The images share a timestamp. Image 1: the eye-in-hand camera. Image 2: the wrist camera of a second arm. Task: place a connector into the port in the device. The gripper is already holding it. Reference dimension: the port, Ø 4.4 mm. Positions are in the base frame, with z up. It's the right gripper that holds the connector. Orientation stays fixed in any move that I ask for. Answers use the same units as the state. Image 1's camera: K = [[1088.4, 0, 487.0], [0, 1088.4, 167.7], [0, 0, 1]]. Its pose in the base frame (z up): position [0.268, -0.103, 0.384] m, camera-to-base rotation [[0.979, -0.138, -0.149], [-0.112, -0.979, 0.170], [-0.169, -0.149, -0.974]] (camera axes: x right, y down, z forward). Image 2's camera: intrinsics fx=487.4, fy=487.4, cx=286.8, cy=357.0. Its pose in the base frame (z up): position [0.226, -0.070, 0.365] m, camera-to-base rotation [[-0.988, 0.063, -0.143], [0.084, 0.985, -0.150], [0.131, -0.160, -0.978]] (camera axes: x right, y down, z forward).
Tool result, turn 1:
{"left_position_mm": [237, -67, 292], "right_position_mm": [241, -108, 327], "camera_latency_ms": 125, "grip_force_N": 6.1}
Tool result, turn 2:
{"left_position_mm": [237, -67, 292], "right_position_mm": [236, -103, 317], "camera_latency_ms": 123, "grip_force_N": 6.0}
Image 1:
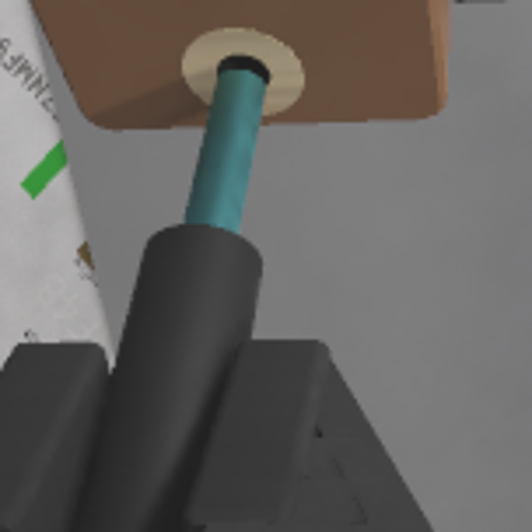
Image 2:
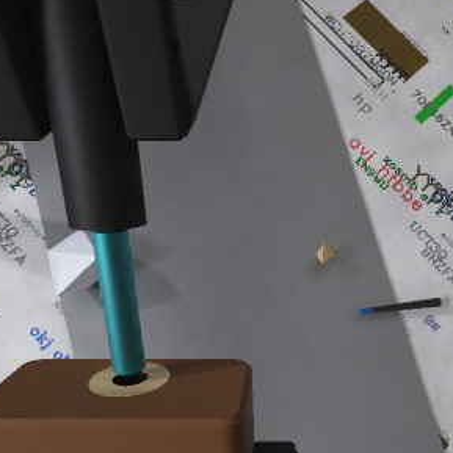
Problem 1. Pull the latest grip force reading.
6.0 N
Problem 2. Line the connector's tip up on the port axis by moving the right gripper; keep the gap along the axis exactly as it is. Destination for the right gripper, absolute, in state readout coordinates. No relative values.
[236, -103, 317]
